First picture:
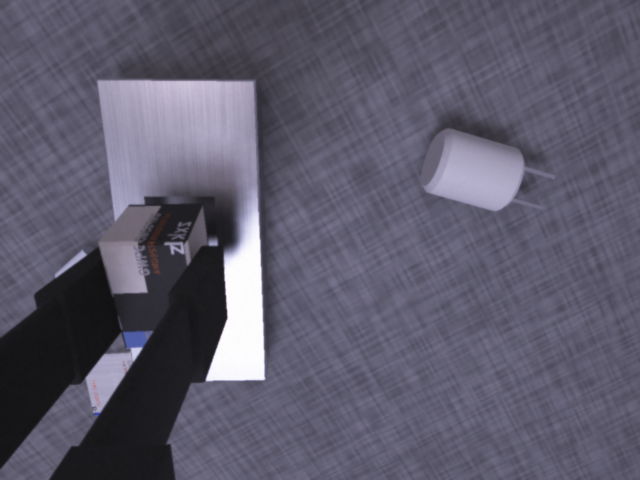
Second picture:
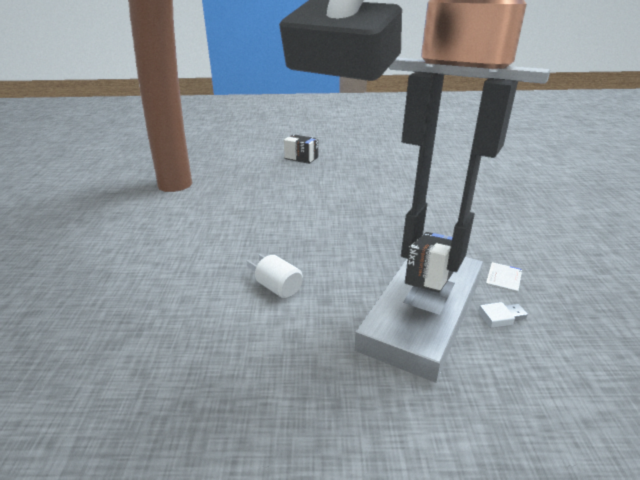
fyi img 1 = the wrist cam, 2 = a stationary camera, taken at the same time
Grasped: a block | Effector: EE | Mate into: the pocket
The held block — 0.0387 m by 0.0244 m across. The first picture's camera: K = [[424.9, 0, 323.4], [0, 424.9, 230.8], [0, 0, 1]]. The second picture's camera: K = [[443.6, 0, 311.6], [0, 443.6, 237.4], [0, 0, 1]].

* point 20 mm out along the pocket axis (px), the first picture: (167, 265)
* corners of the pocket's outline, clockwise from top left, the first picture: (143, 196), (214, 196), (220, 296), (154, 296)
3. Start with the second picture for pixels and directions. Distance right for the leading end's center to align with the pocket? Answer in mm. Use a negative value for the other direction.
+1.6
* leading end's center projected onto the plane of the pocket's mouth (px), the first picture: (186, 241)
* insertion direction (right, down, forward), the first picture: [-0.03, -0.26, 0.97]
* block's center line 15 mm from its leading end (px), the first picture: (164, 275)
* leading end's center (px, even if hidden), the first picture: (175, 252)
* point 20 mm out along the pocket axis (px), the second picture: (433, 270)
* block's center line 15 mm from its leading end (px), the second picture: (432, 259)
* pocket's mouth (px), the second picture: (429, 292)
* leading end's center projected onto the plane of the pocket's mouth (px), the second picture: (427, 293)
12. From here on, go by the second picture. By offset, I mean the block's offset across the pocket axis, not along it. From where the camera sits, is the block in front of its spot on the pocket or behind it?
in front
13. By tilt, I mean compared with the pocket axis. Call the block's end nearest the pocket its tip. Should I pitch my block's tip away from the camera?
Yes.
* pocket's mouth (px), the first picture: (183, 248)
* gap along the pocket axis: 13.4 mm
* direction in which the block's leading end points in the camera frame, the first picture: [-0.08, -0.46, 0.89]
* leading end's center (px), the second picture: (429, 279)
